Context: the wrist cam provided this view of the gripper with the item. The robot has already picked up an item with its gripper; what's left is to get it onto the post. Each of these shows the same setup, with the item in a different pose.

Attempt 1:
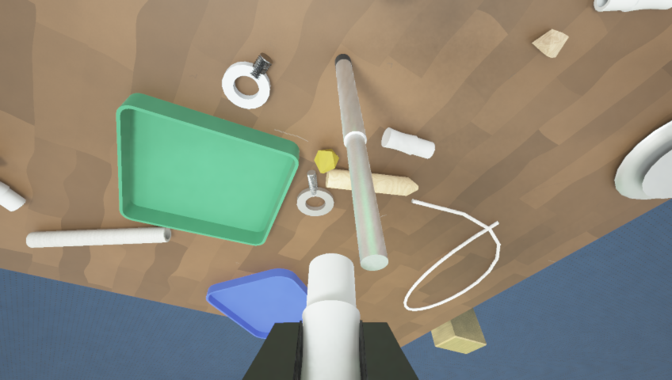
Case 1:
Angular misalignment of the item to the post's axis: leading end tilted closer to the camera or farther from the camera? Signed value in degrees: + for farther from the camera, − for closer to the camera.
4

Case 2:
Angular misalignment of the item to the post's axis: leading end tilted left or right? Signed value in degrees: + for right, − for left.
2
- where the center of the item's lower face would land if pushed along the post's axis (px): [331, 265]
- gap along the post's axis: 0.7 mm

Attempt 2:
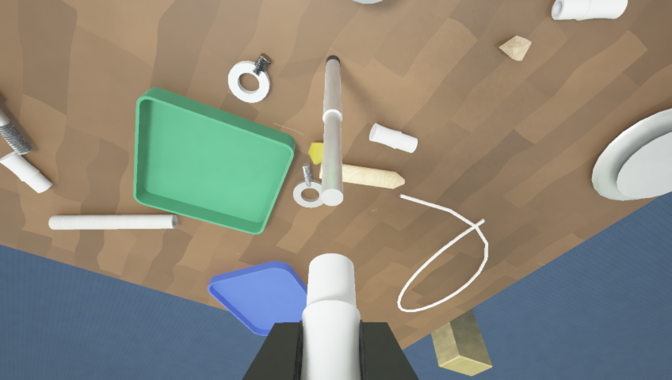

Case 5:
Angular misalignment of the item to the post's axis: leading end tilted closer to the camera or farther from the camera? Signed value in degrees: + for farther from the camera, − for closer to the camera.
0

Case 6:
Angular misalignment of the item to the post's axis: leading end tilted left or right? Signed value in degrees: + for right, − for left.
0
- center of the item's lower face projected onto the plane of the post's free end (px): [332, 197]
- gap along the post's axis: 33.4 mm

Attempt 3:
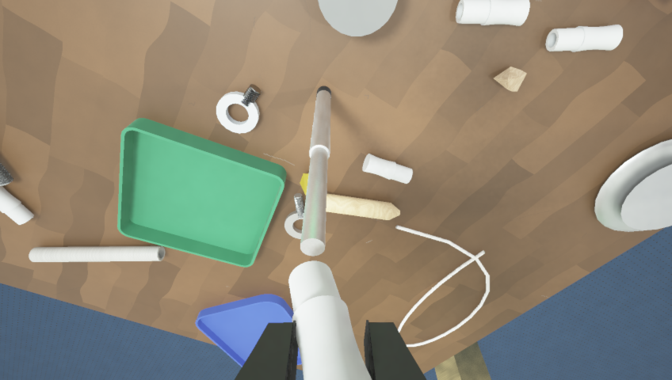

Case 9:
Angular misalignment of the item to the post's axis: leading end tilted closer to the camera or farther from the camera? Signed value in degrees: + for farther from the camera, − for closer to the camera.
11

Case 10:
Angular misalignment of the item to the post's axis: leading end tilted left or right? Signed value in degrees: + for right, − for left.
-13
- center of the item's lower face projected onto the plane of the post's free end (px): [312, 247]
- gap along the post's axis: 13.6 mm

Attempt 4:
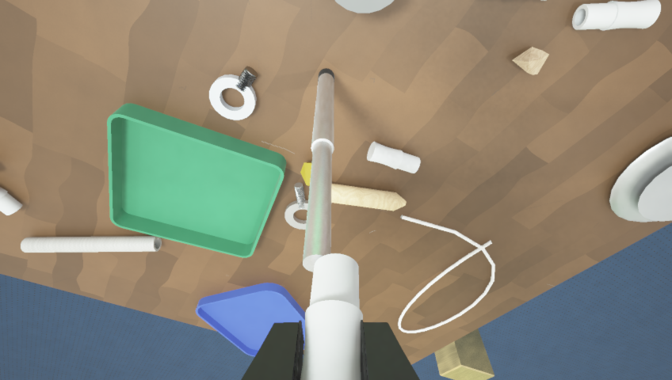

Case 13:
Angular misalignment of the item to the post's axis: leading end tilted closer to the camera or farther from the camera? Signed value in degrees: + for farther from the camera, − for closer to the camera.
0

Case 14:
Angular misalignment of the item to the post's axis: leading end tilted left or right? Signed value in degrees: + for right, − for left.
3
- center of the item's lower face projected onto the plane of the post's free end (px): [336, 266]
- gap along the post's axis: 0.5 mm

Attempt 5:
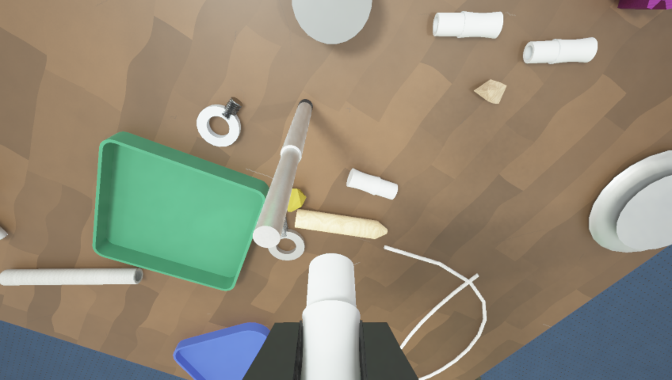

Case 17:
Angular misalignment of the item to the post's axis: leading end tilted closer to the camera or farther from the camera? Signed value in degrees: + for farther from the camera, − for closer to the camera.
-10

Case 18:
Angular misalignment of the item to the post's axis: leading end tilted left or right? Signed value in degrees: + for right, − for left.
-2
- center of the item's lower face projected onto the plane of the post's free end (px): [331, 251]
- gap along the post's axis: 7.5 mm
